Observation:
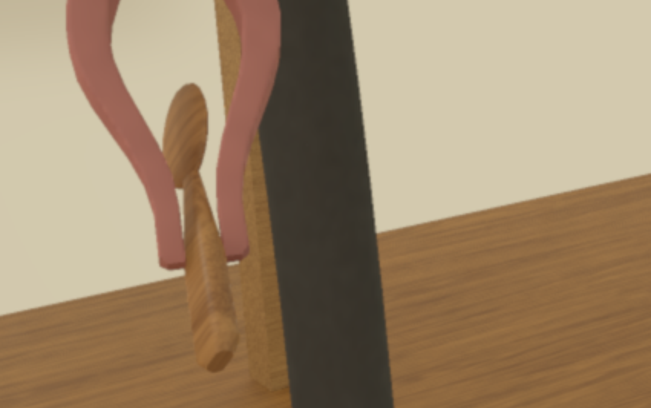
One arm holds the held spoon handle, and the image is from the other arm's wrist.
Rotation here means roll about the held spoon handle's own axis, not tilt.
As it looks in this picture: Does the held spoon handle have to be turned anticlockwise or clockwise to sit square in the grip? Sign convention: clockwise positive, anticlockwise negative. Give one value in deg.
-30.2

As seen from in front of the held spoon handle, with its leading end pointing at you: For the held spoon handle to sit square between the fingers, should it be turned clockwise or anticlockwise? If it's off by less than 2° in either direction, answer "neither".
anticlockwise

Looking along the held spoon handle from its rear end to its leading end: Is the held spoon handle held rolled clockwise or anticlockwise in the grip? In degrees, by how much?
30.2° anticlockwise

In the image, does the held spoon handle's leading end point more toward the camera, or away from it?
toward
